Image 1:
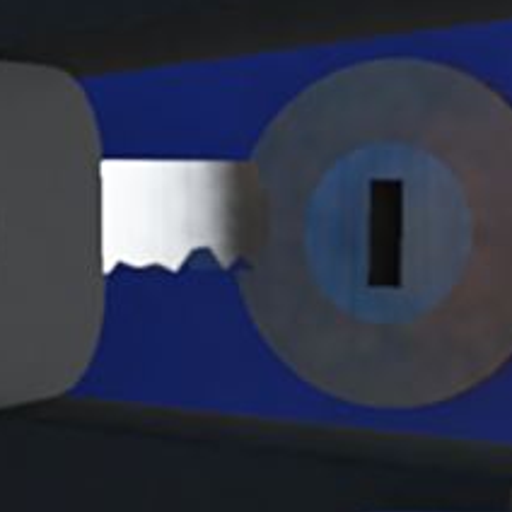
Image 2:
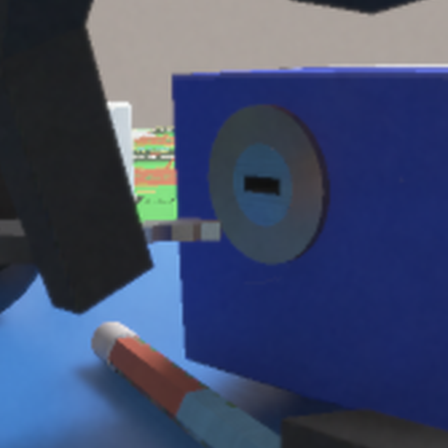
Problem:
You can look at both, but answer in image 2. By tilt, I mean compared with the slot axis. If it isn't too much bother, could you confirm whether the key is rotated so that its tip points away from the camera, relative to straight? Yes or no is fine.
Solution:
Yes
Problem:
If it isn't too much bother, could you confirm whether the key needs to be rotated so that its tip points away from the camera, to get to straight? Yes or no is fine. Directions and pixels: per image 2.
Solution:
No
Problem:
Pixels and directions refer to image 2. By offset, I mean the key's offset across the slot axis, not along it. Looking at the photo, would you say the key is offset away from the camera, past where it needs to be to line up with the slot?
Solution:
Yes
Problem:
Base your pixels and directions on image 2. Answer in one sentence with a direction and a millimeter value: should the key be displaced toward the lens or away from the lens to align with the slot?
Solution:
It should be displaced 2.2 mm toward the lens.
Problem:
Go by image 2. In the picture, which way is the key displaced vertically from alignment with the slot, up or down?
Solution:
Down
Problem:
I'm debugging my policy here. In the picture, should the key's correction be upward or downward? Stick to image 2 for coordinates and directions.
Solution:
Upward
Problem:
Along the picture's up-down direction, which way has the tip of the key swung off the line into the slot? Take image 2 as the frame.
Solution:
Downward
